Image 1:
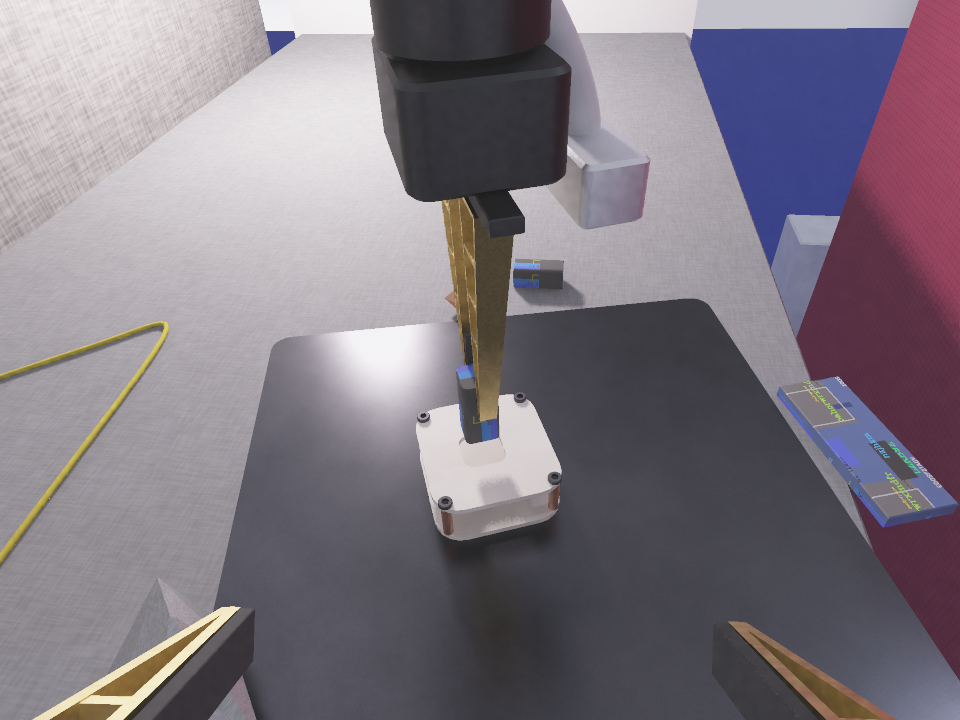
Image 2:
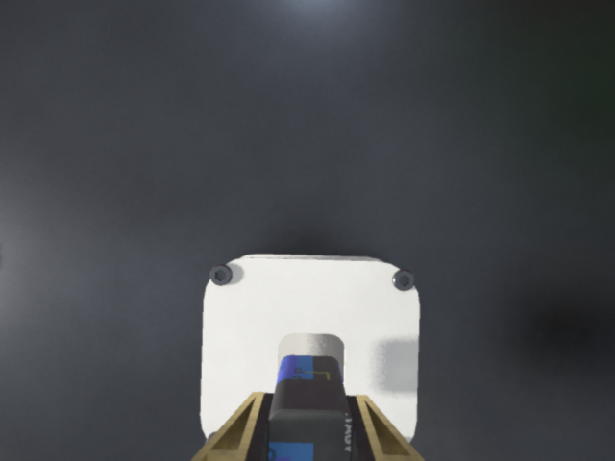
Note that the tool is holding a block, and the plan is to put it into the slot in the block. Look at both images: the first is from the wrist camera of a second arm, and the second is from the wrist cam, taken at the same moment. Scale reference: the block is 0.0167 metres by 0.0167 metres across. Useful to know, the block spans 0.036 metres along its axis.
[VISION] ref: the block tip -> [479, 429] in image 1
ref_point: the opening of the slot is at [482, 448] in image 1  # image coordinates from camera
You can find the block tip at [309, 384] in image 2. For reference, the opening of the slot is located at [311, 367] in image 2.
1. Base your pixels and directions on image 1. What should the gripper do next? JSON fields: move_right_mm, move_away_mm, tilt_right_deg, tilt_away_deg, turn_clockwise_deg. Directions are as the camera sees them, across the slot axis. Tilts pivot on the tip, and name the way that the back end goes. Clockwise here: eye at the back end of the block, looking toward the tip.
{"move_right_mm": 0.7, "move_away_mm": -0.5, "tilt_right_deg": 0, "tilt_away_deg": 0, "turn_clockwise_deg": 0}
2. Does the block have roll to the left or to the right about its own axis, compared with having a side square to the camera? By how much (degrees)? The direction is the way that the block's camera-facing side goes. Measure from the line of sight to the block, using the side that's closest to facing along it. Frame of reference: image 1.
11.6° right
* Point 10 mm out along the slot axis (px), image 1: [481, 435]
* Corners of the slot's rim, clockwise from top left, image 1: [456, 437], [497, 429], [508, 460], [466, 469]
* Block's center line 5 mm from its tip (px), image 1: [479, 422]
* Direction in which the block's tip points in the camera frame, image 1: [0.04, 0.76, 0.65]
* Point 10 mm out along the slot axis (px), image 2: [311, 378]
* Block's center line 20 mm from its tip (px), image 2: [309, 416]
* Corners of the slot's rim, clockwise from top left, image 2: [278, 332], [345, 334], [344, 401], [276, 399]
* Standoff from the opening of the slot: 13 mm
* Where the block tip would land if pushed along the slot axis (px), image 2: [309, 368]
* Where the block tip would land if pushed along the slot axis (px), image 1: [480, 448]
